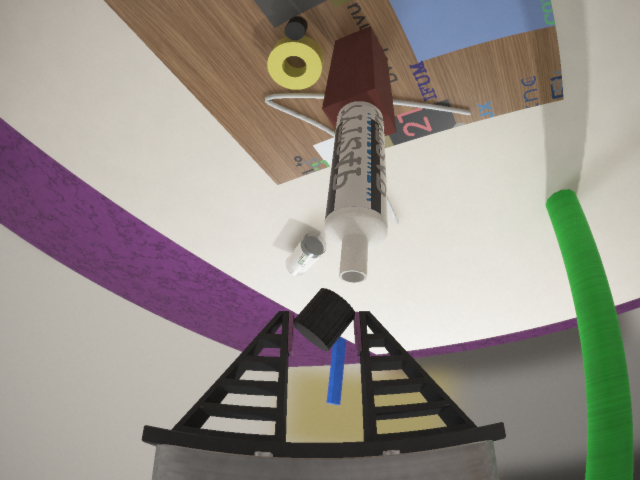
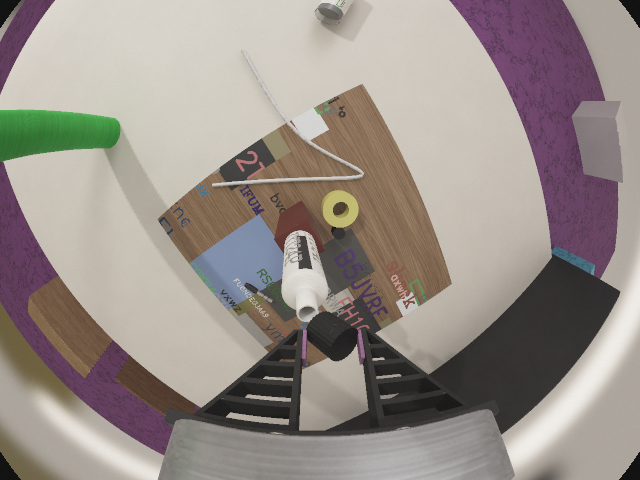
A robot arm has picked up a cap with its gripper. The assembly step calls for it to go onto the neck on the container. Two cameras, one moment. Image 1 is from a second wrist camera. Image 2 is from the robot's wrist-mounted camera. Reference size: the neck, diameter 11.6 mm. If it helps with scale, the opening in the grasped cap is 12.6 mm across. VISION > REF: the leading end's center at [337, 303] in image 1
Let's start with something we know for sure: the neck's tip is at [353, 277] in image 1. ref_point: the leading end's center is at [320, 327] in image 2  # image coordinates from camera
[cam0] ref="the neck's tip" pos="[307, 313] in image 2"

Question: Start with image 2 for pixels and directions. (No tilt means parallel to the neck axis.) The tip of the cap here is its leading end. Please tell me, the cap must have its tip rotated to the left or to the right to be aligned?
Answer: To the right.
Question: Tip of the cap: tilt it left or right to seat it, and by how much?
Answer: Right by 32°
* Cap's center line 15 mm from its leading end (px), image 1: [313, 332]
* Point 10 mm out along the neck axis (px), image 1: [351, 299]
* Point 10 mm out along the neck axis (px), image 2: [309, 325]
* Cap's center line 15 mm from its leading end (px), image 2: [341, 342]
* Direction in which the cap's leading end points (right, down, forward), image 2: [-0.62, -0.21, 0.75]
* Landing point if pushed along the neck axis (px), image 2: [317, 313]
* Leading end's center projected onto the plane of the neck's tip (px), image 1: [340, 276]
